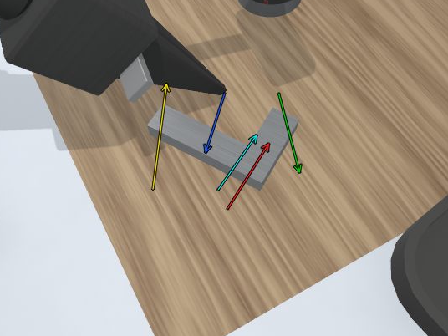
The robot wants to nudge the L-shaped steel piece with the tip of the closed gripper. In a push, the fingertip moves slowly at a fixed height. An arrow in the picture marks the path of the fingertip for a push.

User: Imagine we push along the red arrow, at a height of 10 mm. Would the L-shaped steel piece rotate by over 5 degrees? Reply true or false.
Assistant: true

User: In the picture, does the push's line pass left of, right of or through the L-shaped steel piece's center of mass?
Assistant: Right of it

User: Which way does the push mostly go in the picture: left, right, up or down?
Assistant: up

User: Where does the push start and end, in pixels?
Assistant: From (227, 208) to (268, 144)
